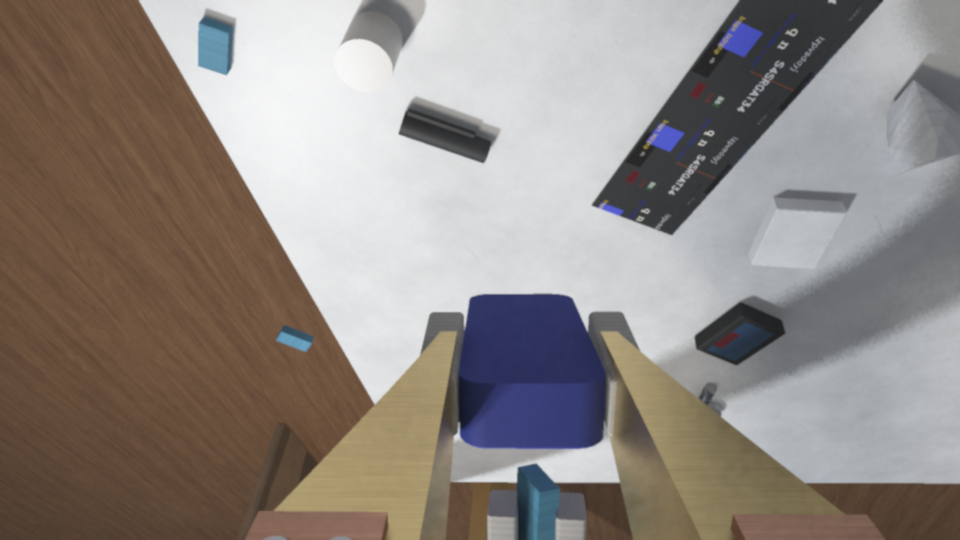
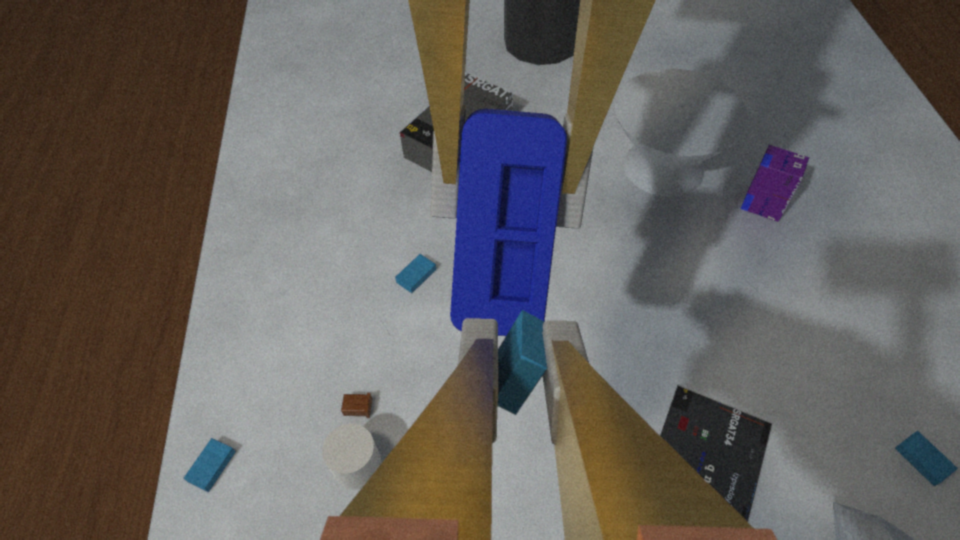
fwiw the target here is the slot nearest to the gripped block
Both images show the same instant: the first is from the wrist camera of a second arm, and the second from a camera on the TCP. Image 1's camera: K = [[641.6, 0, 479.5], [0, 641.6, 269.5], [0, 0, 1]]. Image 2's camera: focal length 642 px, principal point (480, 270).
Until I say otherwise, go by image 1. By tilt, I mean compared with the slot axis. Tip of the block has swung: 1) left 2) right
2

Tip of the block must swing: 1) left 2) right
1

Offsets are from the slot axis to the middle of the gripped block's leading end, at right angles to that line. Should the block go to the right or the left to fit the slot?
It should go to the left.

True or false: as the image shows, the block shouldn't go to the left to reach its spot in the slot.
False

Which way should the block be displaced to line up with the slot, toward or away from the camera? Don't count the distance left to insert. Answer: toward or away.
toward

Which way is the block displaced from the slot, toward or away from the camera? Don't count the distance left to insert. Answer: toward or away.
away

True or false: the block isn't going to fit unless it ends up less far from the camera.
True
